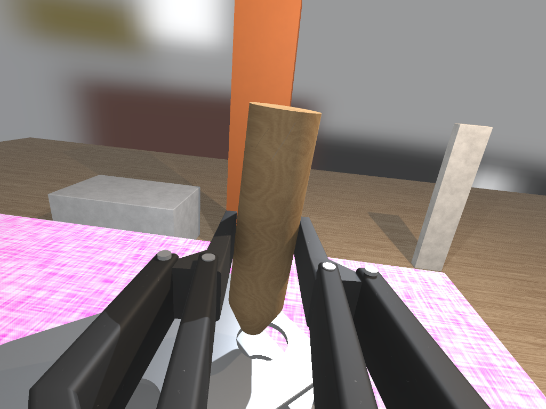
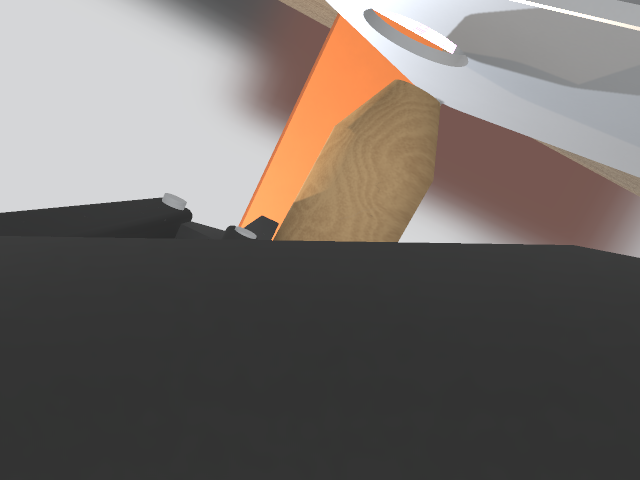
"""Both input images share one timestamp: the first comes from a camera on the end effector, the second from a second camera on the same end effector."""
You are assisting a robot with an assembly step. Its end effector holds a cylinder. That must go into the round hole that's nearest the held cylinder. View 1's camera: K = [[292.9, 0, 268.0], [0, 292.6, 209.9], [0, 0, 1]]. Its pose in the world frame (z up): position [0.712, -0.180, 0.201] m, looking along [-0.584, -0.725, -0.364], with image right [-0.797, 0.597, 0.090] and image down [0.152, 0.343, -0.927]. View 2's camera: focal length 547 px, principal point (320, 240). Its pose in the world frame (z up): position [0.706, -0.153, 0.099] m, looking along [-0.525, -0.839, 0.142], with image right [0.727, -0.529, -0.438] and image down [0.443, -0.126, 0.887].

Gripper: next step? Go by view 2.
Swing the cylinder's rear end 2.6° right, pivoting on its tip. Move the cylinder 7.2 mm left and 2.1 mm to the far side. Then guide it straight in.

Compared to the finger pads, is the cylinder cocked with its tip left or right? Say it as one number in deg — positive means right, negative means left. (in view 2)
+2.7
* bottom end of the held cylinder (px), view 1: (252, 325)
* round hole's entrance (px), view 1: (262, 339)
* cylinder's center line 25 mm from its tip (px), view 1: (257, 291)
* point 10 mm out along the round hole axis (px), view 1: (263, 326)
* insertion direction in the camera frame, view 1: [-0.09, 0.93, 0.36]
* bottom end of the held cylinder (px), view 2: (417, 93)
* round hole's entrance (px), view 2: (415, 39)
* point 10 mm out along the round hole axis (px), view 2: (398, 72)
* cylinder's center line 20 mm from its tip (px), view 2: (381, 157)
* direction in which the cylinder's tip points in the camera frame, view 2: [0.48, -0.87, -0.12]
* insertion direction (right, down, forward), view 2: [0.44, -0.89, -0.14]
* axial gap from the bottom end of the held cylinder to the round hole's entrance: 13.1 mm
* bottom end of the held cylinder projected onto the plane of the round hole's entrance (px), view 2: (439, 48)
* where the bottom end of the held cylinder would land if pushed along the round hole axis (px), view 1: (250, 342)
